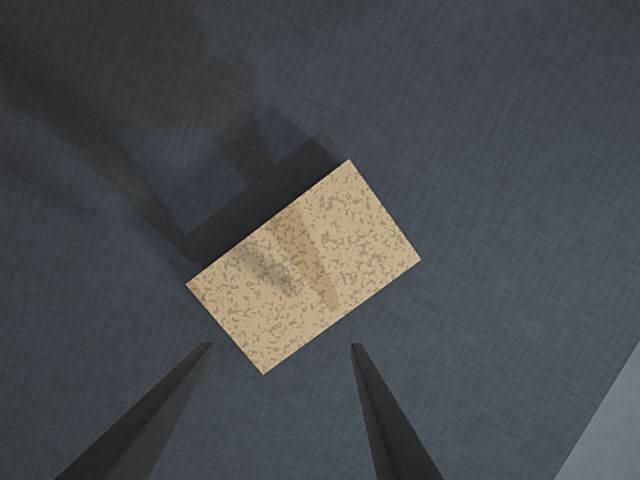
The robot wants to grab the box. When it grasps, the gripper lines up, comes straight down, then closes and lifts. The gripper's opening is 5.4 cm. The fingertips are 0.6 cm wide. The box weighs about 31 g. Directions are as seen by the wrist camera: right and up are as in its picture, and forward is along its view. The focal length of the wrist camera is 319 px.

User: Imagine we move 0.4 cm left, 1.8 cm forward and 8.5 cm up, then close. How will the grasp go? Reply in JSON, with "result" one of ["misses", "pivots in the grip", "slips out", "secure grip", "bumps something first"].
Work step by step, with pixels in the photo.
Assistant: Open fingertips: (217, 144) and (337, 147)
Their height above the table: 1.3 cm
Way in: clear.
Between the pads: nothing. They close 0.6 cm to the side of it.
Answer: {"result": "misses"}

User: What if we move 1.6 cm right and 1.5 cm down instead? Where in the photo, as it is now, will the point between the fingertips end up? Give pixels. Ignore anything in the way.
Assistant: (322, 386)
